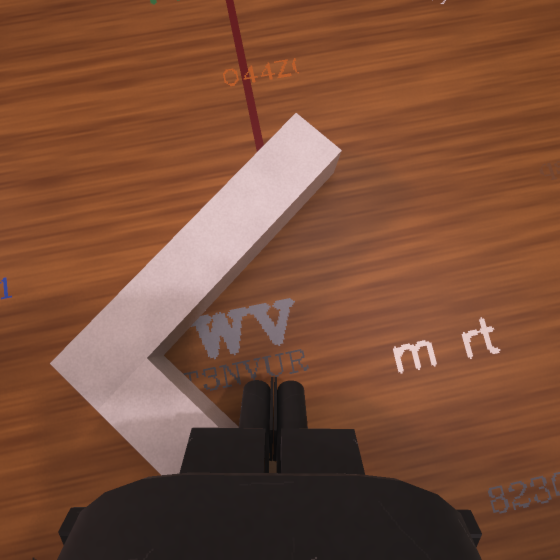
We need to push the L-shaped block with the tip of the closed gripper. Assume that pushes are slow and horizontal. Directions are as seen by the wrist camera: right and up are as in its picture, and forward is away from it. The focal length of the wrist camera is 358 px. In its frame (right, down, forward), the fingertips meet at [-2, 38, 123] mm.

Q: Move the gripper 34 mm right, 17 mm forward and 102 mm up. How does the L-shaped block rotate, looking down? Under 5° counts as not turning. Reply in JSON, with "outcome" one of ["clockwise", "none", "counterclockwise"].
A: {"outcome": "none"}
